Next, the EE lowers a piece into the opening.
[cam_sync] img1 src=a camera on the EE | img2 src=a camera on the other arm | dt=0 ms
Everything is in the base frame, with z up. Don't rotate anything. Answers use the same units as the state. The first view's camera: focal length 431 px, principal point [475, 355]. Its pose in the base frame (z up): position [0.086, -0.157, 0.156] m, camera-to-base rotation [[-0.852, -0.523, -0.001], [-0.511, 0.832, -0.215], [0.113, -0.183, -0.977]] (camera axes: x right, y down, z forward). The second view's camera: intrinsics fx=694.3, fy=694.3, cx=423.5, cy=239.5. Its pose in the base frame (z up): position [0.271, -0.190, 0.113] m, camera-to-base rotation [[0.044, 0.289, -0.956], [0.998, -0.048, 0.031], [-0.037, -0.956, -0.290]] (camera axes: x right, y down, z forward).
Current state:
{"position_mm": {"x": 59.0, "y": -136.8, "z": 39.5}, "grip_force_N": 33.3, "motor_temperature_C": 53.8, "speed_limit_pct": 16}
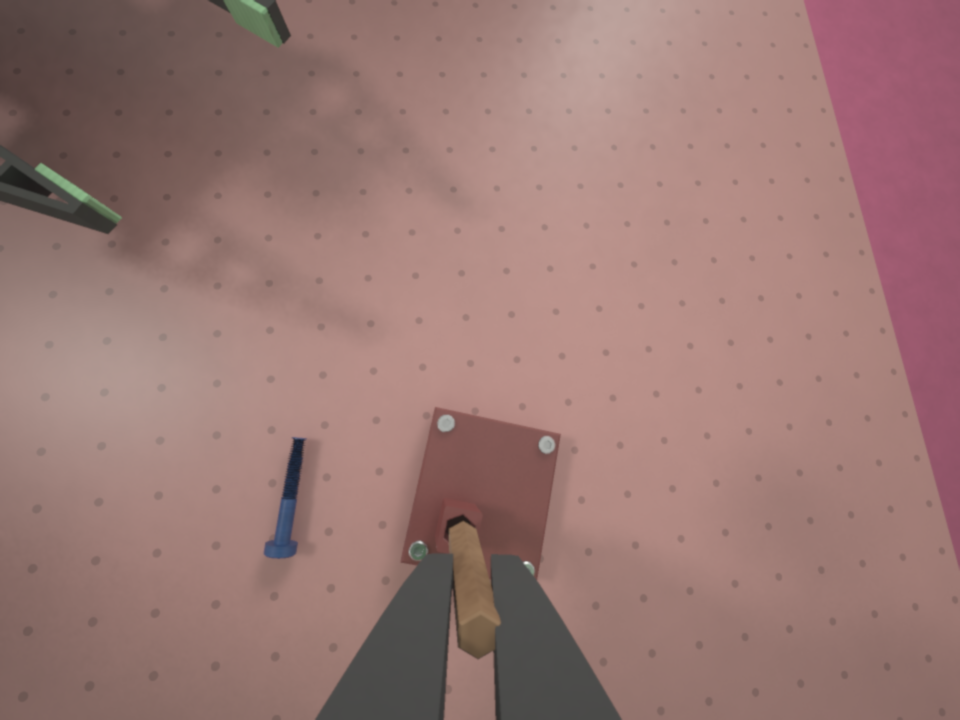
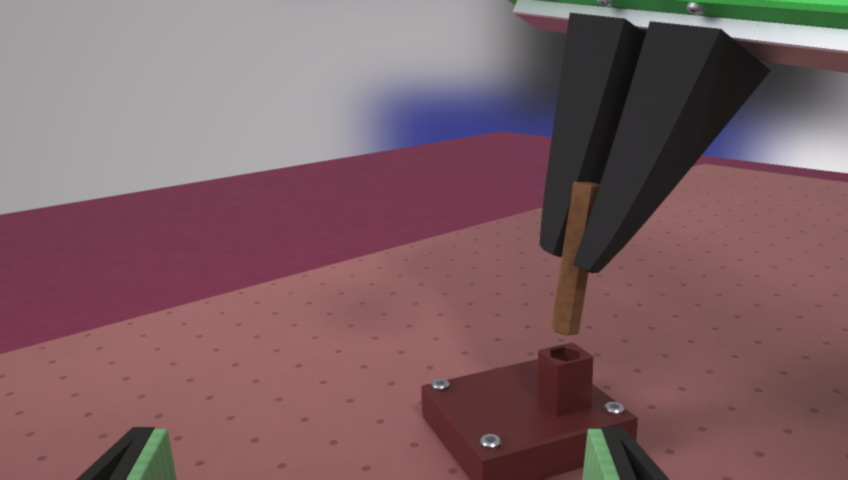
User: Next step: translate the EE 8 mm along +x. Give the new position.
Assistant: {"x": 67.0, "y": -136.8, "z": 39.5}
